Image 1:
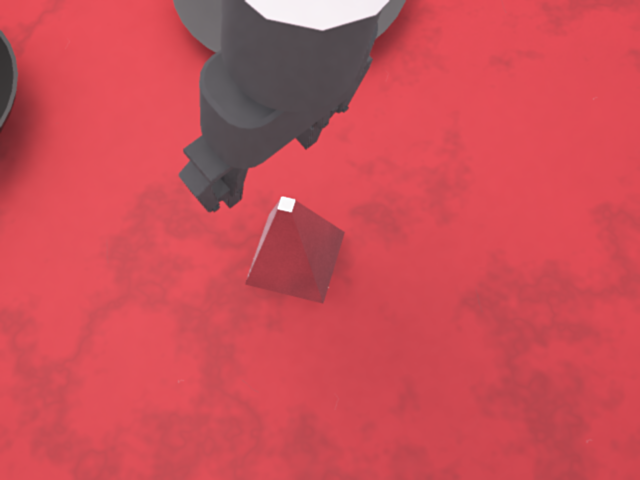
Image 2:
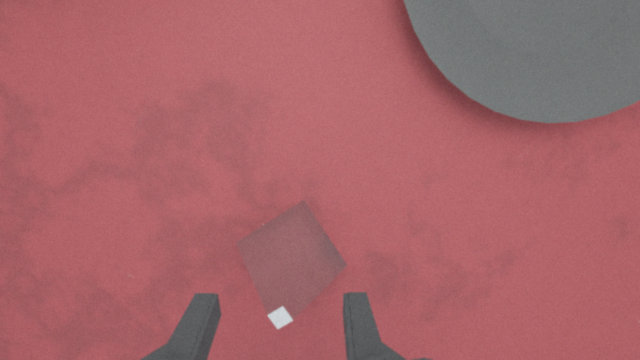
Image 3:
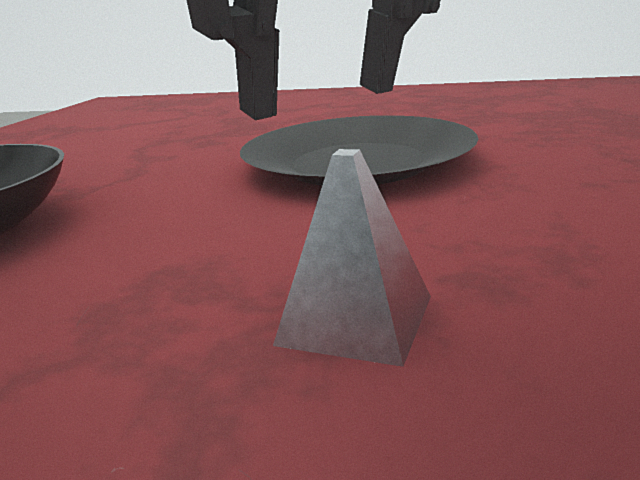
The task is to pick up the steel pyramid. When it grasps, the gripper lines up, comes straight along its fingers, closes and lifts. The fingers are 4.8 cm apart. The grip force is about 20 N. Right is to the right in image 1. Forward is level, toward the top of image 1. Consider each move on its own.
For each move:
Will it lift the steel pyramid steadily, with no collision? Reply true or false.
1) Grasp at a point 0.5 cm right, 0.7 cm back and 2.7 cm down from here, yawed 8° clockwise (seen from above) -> false
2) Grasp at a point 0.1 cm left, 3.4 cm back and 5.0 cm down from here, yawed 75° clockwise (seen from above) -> false
